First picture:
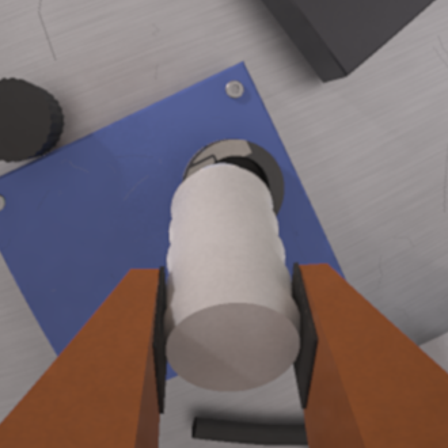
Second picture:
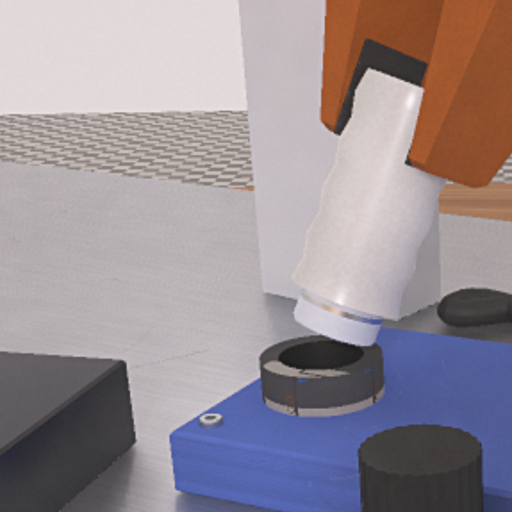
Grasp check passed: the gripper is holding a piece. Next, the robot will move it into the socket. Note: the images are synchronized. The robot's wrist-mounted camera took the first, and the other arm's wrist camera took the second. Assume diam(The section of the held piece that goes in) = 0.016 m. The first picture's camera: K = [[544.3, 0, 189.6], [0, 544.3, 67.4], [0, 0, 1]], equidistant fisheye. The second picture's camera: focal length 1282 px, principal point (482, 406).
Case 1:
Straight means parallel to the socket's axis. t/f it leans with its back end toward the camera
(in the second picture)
false

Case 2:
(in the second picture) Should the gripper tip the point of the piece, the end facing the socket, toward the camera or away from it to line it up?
Away from it

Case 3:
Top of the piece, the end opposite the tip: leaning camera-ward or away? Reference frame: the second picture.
Away

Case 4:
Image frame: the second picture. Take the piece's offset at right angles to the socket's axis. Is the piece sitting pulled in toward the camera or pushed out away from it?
Pulled in toward the camera, 3.6 mm.

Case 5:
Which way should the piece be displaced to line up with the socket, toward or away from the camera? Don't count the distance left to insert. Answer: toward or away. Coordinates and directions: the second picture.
away

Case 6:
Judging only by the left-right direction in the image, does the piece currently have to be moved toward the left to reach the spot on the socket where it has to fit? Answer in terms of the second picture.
Yes

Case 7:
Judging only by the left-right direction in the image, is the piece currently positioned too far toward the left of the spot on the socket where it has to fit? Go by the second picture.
No

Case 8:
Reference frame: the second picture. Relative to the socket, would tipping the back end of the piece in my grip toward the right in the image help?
No

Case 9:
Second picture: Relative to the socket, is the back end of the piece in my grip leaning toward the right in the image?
Yes
